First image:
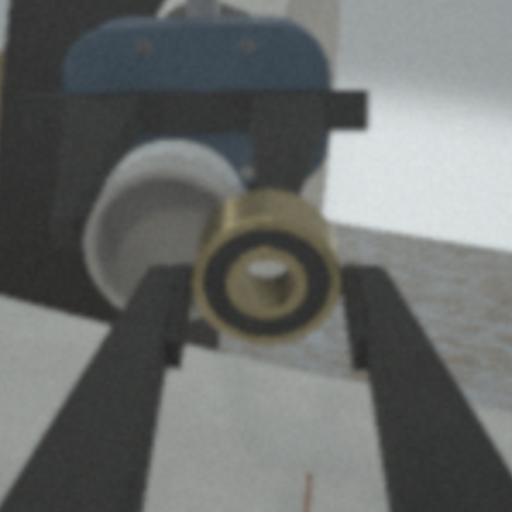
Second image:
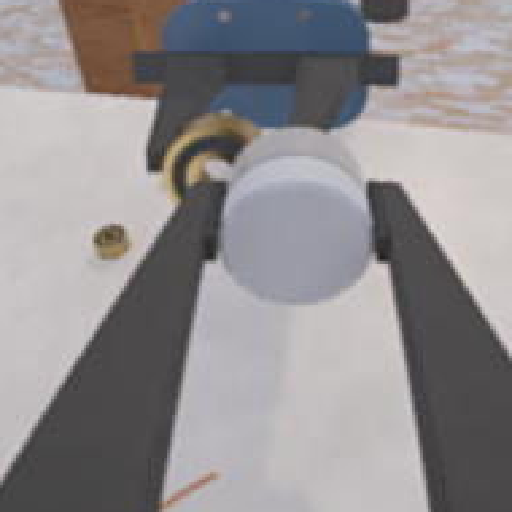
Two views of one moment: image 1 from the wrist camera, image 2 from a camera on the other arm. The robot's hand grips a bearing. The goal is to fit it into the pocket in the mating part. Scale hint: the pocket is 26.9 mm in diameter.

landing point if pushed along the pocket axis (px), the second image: [214, 186]
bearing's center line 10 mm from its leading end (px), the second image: [222, 164]
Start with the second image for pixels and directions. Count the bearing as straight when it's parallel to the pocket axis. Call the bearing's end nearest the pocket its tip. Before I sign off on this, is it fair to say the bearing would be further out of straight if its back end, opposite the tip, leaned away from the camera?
Yes
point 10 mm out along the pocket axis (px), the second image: [296, 167]
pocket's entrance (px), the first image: [165, 249]
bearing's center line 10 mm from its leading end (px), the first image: [266, 282]
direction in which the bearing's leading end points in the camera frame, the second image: [-0.04, 0.32, -0.95]
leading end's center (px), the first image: [267, 253]
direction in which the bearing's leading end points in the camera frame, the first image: [0.01, -0.41, 0.91]
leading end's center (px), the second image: [216, 179]
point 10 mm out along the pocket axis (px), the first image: [161, 270]
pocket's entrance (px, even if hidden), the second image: [296, 188]
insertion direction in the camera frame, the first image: [-0.03, -0.28, 0.96]
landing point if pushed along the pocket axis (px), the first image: [266, 247]
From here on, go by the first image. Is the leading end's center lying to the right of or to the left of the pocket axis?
right
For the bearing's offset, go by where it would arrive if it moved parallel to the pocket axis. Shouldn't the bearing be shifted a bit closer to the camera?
No
